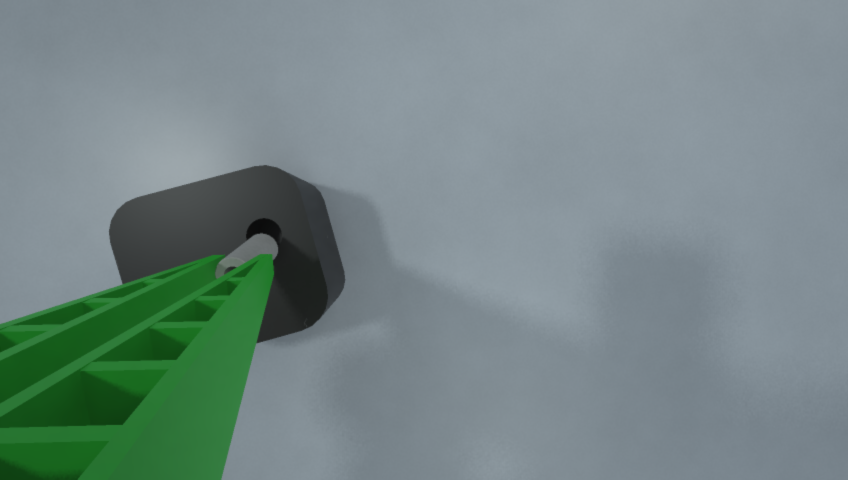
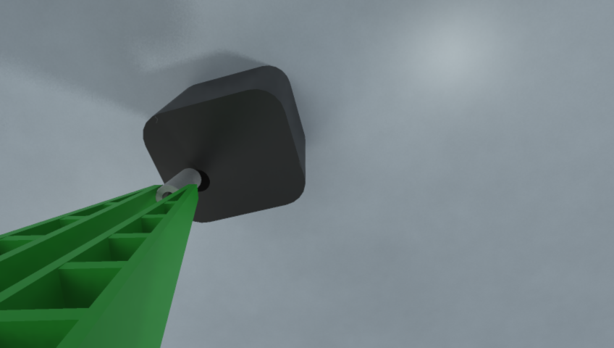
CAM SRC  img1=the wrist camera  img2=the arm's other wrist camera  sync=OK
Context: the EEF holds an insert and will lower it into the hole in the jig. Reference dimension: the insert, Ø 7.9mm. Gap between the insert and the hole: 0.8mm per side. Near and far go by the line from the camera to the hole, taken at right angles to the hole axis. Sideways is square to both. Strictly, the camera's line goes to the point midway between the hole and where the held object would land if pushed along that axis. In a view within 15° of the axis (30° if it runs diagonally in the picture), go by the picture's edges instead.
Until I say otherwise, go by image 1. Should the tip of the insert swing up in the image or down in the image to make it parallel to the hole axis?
Down
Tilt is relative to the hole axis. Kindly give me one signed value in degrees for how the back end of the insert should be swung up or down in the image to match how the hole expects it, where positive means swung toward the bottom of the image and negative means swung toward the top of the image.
-12°
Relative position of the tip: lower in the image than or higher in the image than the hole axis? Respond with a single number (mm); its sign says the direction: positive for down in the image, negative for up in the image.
+3
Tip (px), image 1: (262, 248)
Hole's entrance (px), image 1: (264, 235)
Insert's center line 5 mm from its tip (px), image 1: (256, 253)
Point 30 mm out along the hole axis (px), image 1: (224, 238)
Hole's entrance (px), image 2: (197, 180)
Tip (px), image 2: (189, 179)
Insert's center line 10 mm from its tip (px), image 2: (181, 187)
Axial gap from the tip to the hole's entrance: 5 mm
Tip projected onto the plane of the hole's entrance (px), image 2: (193, 173)
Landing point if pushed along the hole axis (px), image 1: (267, 247)
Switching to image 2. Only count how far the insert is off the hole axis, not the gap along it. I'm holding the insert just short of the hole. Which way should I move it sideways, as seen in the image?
Right.
